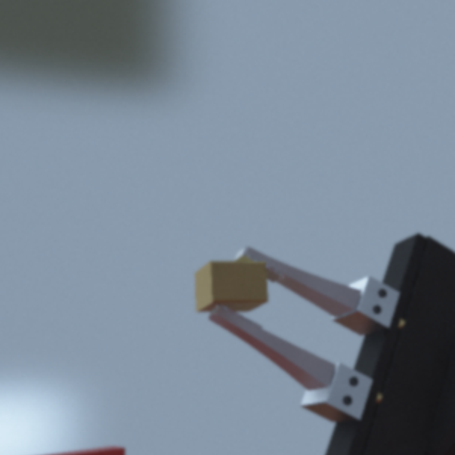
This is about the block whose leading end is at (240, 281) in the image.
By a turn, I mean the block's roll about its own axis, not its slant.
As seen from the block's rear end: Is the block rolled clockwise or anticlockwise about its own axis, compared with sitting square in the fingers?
Clockwise

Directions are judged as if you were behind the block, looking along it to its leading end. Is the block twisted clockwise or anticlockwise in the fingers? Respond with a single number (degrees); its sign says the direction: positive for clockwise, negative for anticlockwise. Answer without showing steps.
+28

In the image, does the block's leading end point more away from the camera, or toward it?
Toward
